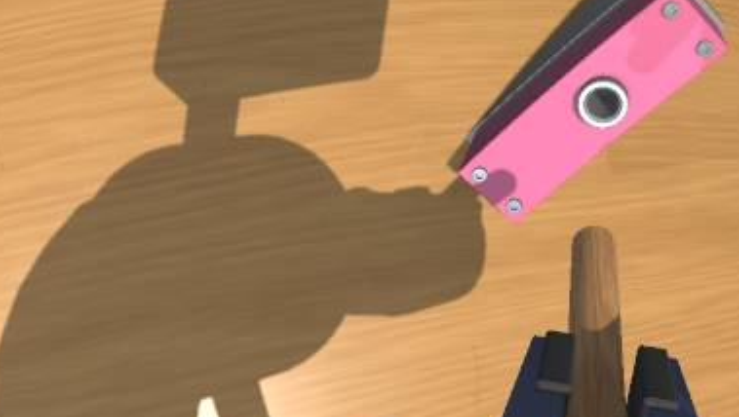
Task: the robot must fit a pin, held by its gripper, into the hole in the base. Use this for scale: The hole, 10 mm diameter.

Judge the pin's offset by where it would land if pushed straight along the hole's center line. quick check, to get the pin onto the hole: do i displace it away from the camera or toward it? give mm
toward the camera, 4.7 mm
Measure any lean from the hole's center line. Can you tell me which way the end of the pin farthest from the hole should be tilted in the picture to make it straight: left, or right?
Left
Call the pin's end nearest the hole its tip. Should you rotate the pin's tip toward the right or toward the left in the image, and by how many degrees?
Toward the right, 2°
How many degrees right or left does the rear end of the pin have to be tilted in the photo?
2° left.
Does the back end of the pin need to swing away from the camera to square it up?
Yes
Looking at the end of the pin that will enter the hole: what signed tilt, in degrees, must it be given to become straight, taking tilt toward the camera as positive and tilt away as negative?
2°
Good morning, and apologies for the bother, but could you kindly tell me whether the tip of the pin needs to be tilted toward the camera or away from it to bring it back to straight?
Toward
